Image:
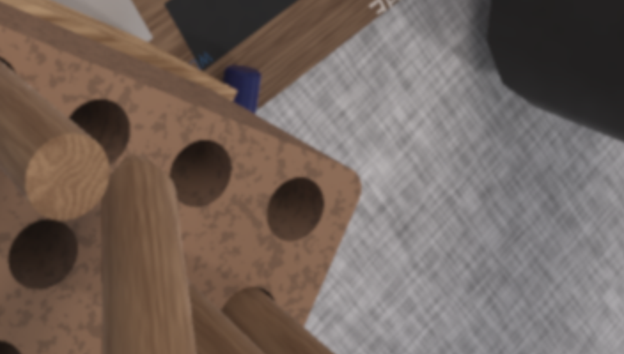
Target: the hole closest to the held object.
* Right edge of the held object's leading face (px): [155, 172]

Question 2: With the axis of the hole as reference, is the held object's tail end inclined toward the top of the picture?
No

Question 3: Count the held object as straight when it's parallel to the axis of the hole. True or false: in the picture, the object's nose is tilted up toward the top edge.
True
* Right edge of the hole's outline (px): [130, 130]
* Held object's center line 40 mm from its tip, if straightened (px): [248, 264]
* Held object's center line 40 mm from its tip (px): [147, 328]
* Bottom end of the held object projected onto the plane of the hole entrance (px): [97, 137]
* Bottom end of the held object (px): [136, 170]

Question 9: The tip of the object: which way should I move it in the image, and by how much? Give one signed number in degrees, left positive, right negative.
21°

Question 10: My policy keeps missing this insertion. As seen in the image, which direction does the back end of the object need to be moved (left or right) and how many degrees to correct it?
Right, 21 degrees
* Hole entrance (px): [96, 134]

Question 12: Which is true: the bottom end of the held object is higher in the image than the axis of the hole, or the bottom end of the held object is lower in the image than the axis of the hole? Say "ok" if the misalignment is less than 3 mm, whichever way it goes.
ok
